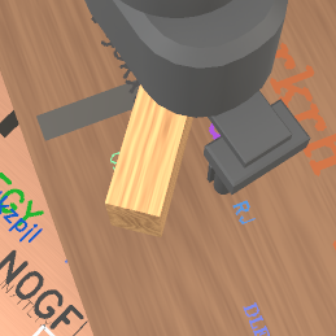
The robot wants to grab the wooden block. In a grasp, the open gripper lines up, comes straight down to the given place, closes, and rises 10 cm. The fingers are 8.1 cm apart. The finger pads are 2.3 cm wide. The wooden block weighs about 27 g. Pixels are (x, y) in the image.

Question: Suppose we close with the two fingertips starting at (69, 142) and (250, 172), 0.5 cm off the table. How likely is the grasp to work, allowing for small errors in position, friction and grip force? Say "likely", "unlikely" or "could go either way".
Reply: likely
